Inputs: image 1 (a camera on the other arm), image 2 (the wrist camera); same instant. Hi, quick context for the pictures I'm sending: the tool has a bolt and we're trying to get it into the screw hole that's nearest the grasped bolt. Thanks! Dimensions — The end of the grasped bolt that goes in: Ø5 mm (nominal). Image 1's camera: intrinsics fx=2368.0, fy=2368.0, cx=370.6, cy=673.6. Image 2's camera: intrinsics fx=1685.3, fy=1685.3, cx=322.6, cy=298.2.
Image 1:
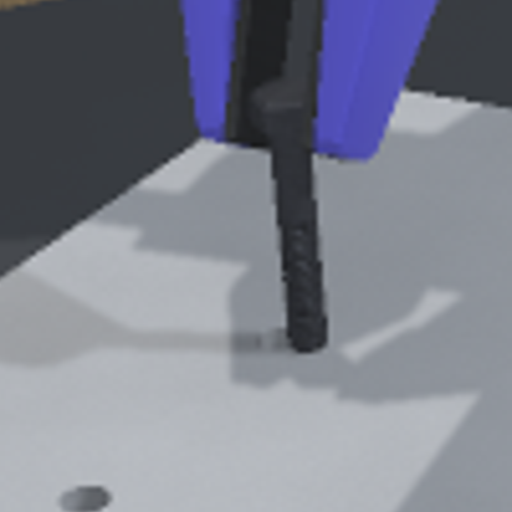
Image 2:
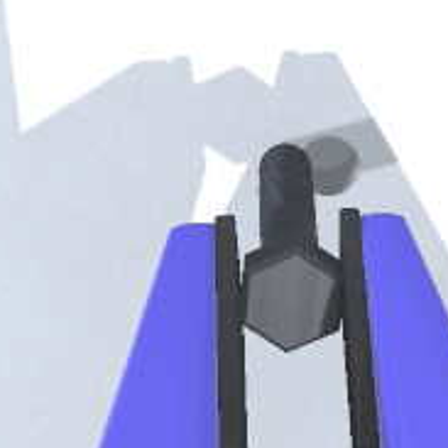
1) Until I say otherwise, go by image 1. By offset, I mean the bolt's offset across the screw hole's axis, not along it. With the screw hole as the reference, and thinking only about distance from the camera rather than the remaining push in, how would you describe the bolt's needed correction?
Further from the camera
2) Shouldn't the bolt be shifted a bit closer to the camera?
No
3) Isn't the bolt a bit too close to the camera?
Yes
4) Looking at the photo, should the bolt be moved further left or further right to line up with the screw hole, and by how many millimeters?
Further left, 3.6 mm
